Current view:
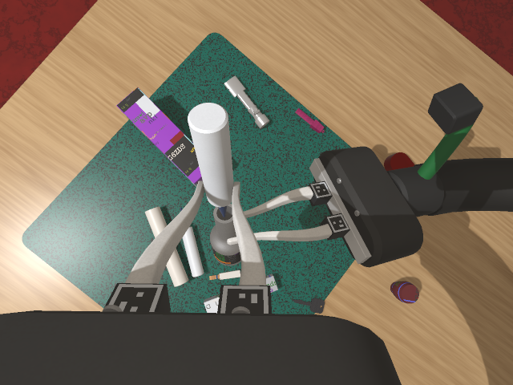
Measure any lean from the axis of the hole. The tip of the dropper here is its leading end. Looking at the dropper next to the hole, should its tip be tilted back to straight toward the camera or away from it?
Its tip should be tilted back toward the camera.
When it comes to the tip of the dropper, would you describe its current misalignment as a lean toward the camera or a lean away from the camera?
Away
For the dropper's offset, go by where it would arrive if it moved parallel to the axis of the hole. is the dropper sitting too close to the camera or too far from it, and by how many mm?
too close to the camera, 2.7 mm
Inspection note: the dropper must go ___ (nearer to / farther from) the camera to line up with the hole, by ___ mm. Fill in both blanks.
Farther from, 2.7 mm
